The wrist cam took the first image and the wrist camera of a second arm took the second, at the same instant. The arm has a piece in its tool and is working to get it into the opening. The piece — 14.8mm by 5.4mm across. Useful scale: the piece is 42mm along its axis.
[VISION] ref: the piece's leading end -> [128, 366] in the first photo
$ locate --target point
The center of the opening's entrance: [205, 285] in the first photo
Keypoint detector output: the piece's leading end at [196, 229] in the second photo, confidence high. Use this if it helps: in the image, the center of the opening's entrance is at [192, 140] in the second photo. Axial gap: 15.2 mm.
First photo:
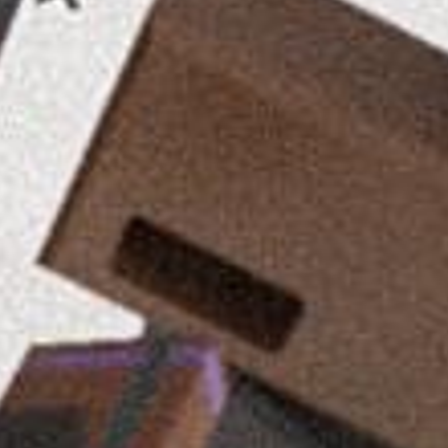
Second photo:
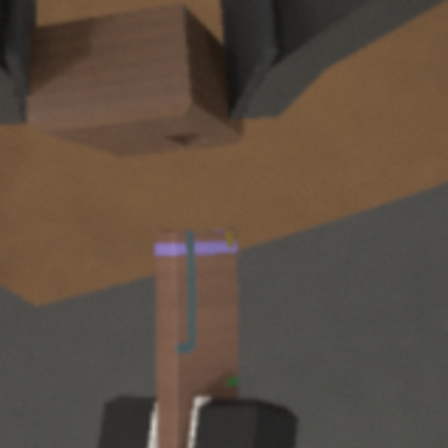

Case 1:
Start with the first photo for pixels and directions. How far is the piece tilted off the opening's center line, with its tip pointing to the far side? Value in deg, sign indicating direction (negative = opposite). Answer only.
+2

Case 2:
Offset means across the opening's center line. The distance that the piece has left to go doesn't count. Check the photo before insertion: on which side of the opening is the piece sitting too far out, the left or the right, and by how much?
The left, 2.6 mm

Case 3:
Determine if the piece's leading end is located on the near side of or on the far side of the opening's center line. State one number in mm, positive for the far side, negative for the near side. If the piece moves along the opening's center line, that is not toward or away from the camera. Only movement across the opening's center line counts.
-1.2

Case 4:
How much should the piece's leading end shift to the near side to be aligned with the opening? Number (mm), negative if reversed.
-1.2

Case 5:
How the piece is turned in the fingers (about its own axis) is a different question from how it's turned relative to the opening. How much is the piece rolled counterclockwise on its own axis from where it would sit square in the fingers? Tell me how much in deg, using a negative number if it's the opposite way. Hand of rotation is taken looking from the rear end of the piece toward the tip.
+11

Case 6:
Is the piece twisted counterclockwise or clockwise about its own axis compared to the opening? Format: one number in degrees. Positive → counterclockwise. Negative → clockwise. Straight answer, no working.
+35
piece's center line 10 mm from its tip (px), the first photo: [91, 439]
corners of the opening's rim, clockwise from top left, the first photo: [131, 211], [310, 301], [277, 358], [103, 270]
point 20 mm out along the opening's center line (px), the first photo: [136, 429]
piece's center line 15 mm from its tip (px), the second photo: [197, 316]
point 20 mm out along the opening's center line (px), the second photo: [200, 257]
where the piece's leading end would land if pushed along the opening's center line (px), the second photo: [190, 142]
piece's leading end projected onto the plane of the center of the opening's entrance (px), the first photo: [181, 260]

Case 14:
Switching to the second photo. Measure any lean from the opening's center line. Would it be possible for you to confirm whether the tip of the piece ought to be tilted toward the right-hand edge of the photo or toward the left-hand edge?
It ought to be tilted toward the left-hand edge.

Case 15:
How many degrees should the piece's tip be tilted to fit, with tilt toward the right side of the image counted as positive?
-2°

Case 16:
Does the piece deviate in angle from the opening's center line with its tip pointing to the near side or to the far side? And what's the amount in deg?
near side, 1 degree
